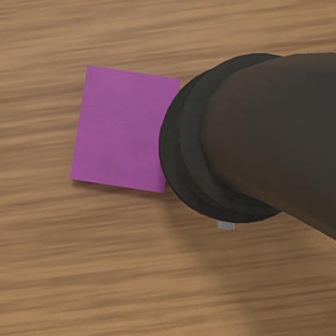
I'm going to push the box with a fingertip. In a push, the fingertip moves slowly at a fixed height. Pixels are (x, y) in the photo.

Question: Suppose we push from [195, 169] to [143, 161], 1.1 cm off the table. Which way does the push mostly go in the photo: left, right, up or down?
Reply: left

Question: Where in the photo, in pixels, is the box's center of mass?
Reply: [125, 130]

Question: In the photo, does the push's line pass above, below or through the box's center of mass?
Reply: Below it

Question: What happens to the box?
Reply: It slides, and turns clockwise by about 10° (seen from above).
